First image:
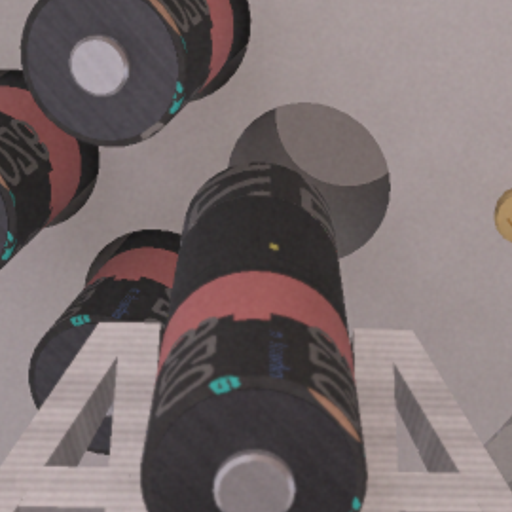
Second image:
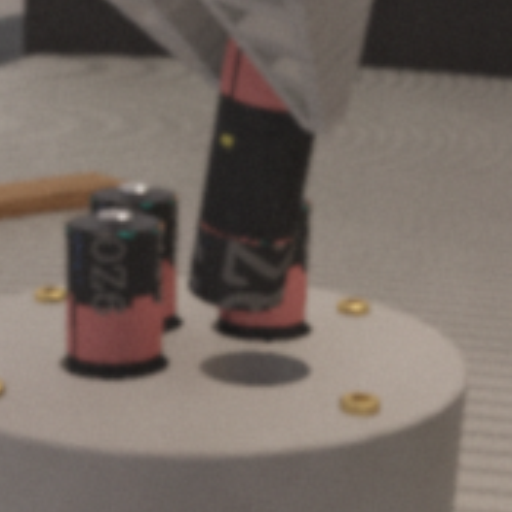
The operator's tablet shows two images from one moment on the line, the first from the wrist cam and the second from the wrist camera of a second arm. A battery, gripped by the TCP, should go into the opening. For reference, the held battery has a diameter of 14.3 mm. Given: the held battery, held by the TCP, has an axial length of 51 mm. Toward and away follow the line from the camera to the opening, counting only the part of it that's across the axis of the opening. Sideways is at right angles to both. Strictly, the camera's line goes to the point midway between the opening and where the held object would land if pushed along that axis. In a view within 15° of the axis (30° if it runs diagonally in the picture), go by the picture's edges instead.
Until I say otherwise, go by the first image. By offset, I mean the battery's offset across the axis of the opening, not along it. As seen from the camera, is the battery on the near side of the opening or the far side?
far
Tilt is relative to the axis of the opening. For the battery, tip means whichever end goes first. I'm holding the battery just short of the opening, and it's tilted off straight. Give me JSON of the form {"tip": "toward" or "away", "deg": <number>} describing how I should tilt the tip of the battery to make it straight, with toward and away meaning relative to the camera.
{"tip": "toward", "deg": 5}
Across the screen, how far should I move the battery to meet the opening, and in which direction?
1.7 mm to the right
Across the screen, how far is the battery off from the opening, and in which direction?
1.7 mm to the left
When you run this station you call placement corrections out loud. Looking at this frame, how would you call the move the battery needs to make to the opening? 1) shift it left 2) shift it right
2
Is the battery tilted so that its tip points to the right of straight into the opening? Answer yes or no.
no
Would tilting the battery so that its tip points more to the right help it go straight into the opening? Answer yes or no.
yes
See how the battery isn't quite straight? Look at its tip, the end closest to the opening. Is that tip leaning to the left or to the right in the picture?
Left
